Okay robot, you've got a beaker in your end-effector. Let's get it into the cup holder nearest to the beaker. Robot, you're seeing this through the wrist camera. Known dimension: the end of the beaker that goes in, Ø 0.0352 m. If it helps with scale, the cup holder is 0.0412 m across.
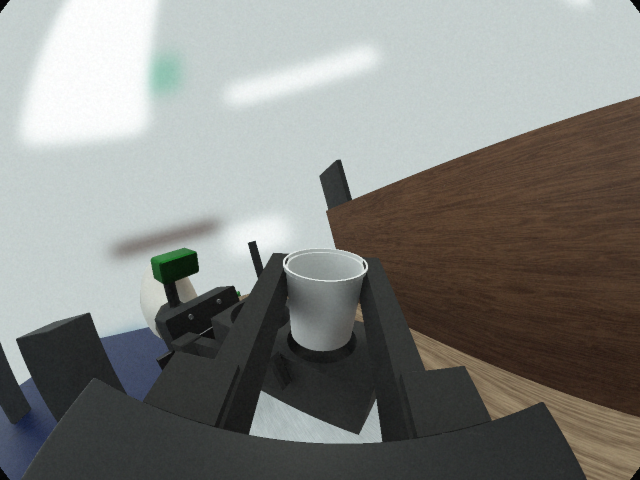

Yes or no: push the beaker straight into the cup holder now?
Yes. It's lined up and straight, so push it straight in.

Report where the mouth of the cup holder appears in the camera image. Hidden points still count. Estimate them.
(322, 338)

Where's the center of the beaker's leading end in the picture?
(321, 331)

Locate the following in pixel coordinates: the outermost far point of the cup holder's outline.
(323, 319)

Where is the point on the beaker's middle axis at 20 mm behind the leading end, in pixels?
(323, 302)

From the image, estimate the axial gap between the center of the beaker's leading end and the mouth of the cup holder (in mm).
5

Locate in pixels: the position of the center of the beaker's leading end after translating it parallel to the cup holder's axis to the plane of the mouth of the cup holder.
(321, 336)
